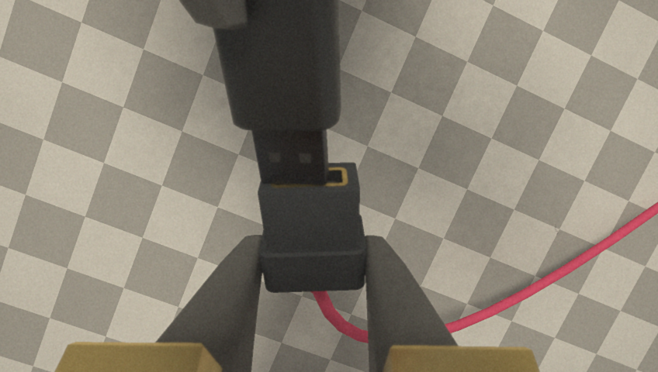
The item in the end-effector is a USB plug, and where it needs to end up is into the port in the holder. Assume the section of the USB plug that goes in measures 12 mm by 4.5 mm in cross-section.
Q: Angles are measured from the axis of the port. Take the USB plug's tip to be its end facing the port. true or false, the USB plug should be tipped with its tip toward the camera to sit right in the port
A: true
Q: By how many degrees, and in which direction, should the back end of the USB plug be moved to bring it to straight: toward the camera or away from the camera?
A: 2°, away from the camera
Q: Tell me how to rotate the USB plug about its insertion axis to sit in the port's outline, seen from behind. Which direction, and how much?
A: Counterclockwise, 8 degrees
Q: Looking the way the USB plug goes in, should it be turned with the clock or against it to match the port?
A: Against it
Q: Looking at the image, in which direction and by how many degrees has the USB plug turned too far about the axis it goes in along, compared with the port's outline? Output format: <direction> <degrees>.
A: clockwise 8
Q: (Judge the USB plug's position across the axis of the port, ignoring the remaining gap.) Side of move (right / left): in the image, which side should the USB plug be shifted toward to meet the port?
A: Right
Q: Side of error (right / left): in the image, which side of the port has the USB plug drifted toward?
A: Left
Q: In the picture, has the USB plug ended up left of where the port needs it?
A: Yes
